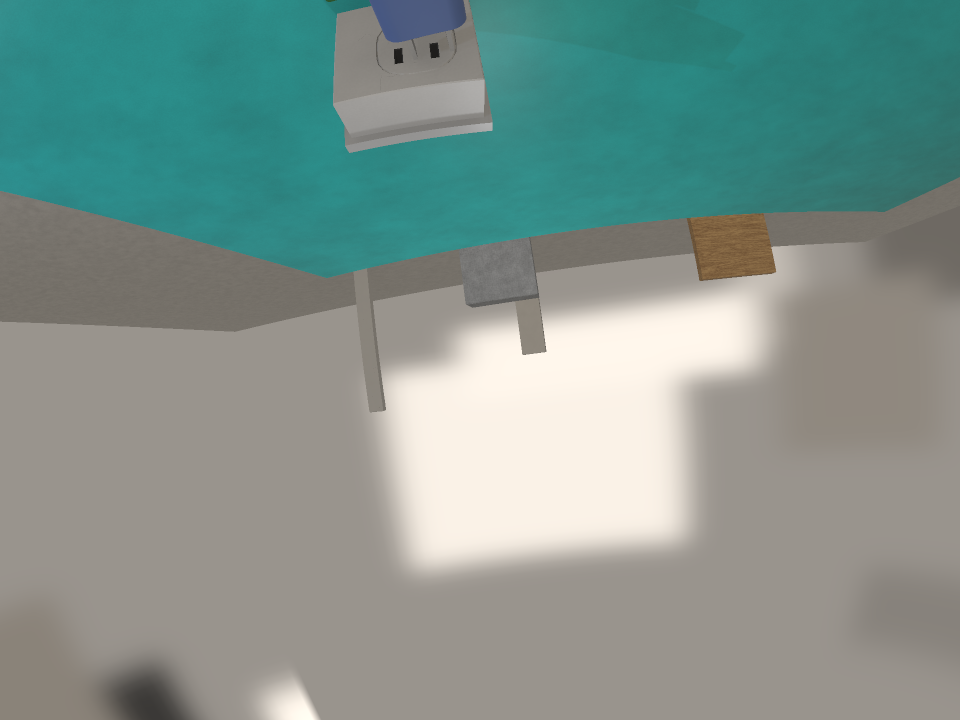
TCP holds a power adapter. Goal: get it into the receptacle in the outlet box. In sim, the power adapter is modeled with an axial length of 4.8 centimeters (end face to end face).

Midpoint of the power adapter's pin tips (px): (430, 40)
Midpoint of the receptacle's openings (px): (415, 43)
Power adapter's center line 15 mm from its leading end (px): (422, 11)
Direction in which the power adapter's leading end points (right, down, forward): [0.08, 0.00, 1.00]
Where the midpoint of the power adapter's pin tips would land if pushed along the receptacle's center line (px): (431, 44)
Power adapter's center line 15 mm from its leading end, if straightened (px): (426, 11)
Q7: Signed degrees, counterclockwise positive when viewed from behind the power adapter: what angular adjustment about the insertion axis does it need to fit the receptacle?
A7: -4
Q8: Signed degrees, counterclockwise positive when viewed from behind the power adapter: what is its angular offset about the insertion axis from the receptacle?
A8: +4
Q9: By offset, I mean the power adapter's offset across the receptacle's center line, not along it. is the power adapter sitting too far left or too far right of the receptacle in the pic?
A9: too far right
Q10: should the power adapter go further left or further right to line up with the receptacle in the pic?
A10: further left
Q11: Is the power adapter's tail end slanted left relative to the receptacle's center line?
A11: Yes
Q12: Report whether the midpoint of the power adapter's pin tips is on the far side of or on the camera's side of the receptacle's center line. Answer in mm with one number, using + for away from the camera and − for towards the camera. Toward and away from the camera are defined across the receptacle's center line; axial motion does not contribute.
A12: -2.3
